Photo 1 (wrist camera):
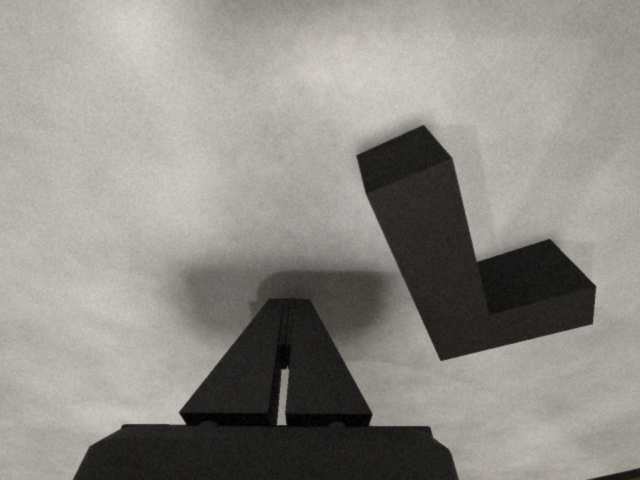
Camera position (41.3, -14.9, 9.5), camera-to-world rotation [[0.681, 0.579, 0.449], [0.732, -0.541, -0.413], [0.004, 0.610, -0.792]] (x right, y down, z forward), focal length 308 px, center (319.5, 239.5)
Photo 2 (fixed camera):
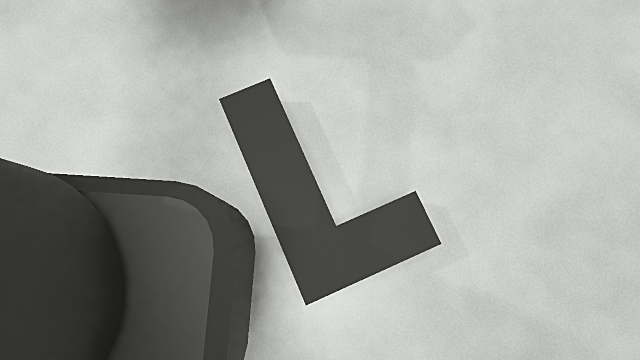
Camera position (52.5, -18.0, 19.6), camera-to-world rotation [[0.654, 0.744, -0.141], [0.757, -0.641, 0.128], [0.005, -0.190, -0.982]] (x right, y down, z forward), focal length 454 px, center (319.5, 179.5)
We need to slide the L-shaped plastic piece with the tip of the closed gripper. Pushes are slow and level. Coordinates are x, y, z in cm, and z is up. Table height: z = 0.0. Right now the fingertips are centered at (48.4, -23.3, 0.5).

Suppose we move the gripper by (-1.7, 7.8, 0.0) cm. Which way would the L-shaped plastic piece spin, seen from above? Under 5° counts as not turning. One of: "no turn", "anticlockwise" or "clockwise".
clockwise

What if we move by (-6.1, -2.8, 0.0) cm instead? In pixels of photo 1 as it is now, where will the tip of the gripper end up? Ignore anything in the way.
(128, 268)

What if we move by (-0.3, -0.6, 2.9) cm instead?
(267, 373)
